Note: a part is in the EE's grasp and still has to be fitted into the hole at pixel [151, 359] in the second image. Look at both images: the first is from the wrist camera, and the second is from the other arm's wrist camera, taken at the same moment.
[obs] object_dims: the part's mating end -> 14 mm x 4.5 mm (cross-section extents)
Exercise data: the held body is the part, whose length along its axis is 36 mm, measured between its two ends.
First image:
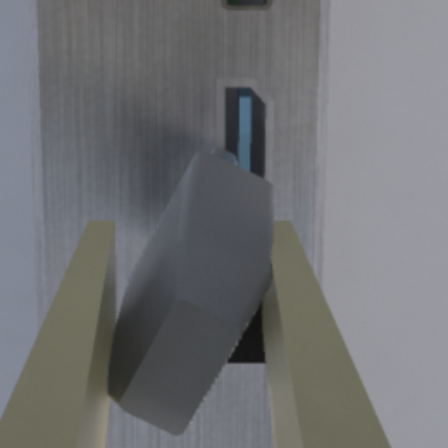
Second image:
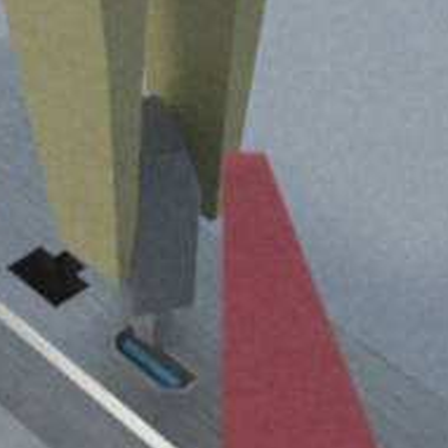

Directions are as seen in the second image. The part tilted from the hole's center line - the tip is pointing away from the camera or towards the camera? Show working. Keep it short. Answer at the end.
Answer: Tip at [142, 314]
30 mm back along its center line: [148, 156]
If it were straight, that would be at [136, 165]
The difference has a component of 9.1 px away from the camera
At about 4.83 px/mm, that's 9.1 / 4.83 = 1.9 mm
Its rear end leans asin(1.9 / 30) = 4° that way, so its tip points towards the camera
Answer: towards
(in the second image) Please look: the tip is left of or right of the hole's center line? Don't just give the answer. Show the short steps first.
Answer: Tip at [142, 314], hole at [151, 359]
Gap along the axis ≈ 0.6 mm
Pushed straight in, it lands at [142, 317]
Its miss has a component of 7.4 px left
Scale that way ≈ 6.79 px/mm
Offset = 7.4 / 6.79 = 1.1 mm
Answer: left
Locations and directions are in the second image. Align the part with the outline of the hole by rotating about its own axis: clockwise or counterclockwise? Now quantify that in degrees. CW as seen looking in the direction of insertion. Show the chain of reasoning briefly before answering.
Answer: Across its tip, its midline runs from [127, 317] to [156, 312]
Matched to the hole, that would run from [131, 321] to [153, 307]
So it's rolled about 26° clockwise
Answer: counterclockwise, 26°
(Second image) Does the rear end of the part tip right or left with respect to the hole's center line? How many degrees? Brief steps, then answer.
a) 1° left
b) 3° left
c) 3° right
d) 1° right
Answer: Tip at [142, 314]
30 mm back along its center line: [148, 156]
If it were straight, that would be at [136, 165]
The difference has a component of 11.8 px right
At about 7.23 px/mm, that's 11.8 / 7.23 = 1.6 mm
Its rear end leans asin(1.6 / 30) = 3° that way, so its tip points left
Answer: c
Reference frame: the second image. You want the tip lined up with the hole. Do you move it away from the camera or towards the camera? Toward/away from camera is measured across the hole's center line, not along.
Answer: towards
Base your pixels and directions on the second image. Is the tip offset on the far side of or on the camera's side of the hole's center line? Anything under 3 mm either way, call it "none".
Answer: far side
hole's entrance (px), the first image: [244, 143]
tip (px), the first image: [205, 200]
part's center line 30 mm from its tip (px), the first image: [184, 336]
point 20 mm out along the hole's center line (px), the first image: [253, 217]
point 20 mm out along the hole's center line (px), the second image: [148, 262]
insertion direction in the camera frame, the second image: [-0.01, 0.77, 0.64]
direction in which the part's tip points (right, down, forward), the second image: [-0.06, 0.81, 0.59]
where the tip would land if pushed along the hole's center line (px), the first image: [205, 198]
